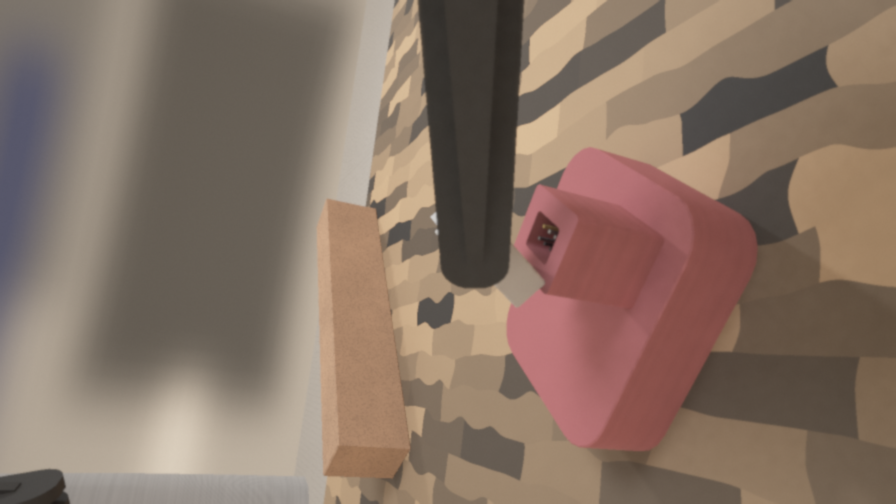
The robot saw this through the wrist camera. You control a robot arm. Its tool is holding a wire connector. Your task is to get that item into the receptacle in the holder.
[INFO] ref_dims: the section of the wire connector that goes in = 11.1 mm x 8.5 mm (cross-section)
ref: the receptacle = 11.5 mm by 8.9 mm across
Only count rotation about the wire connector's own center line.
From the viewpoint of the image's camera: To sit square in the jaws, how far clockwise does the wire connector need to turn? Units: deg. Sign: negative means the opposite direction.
+27
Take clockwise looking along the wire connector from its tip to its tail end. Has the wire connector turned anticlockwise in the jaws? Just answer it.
No
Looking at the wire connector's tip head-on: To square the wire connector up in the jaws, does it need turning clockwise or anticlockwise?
Anticlockwise
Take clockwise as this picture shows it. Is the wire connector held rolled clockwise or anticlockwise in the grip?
Anticlockwise
